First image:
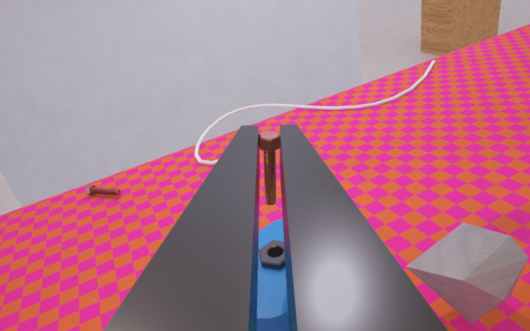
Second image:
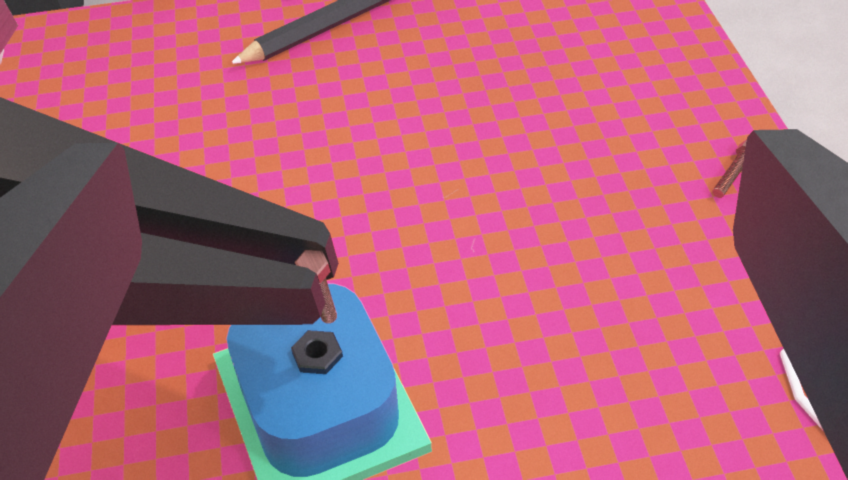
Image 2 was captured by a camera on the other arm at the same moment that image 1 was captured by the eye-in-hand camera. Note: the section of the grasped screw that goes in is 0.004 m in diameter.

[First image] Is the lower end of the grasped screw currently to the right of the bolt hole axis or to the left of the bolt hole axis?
right
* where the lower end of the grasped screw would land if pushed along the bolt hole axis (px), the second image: (336, 357)
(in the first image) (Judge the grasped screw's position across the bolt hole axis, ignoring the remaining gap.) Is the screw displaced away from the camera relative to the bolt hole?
Yes
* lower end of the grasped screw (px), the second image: (329, 316)
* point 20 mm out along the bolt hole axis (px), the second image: (306, 299)
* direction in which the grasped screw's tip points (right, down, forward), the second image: [0.07, 0.53, 0.84]
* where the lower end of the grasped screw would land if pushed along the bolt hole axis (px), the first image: (278, 239)
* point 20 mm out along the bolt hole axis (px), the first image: (264, 205)
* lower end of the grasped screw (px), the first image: (270, 202)
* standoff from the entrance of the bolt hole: 16.7 mm
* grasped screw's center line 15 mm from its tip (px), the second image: (318, 285)
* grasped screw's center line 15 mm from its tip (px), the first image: (269, 163)
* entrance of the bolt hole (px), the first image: (275, 251)
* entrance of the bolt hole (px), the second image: (316, 348)
